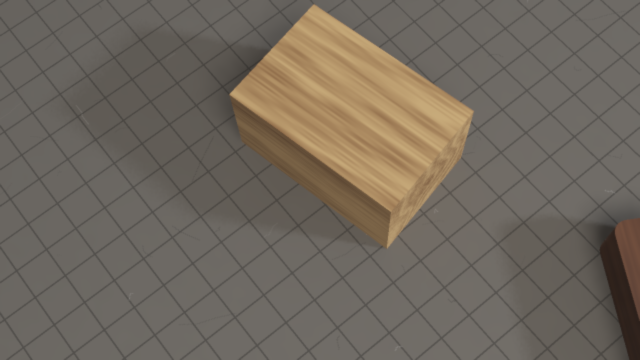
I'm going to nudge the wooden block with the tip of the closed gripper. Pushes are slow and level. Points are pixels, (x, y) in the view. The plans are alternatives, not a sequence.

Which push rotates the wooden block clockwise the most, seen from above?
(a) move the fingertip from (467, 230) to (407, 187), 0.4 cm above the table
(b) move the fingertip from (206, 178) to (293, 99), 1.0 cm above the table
(b)

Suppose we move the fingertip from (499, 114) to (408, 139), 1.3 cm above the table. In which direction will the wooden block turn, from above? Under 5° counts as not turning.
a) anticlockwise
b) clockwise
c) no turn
b

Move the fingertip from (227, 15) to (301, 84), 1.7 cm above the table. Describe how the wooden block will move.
It slides along with almost no turn.

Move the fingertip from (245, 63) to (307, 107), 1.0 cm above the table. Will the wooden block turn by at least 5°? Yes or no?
No

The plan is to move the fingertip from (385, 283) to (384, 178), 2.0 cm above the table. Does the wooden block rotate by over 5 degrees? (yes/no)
yes

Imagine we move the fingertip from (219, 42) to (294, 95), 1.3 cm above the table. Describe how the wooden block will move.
It slides along with almost no turn.
